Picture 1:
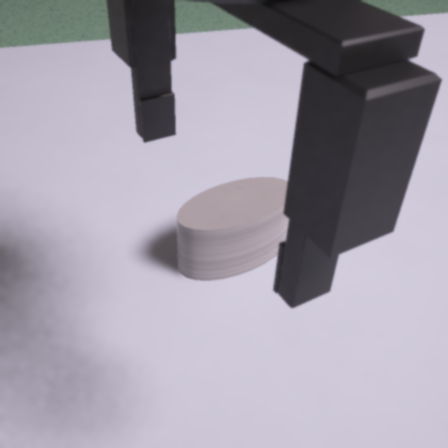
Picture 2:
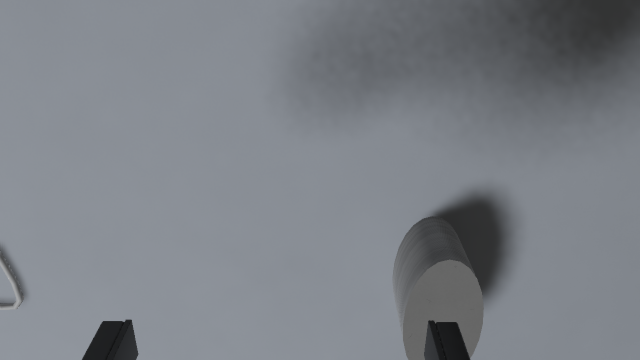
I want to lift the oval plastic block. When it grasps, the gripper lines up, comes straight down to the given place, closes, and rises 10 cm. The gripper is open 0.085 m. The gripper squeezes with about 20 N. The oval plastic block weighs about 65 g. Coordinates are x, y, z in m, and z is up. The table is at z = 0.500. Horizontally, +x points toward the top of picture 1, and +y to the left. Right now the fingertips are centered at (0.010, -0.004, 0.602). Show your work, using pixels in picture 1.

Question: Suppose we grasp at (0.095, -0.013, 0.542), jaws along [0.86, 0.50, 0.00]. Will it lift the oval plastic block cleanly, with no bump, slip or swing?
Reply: Open fingertips: (195, 155) and (278, 240)
Their height above the table: 0.042 m
Way in: clear.
Between the pads: nothing. They close 0.006 m short of it.
Answer: No.
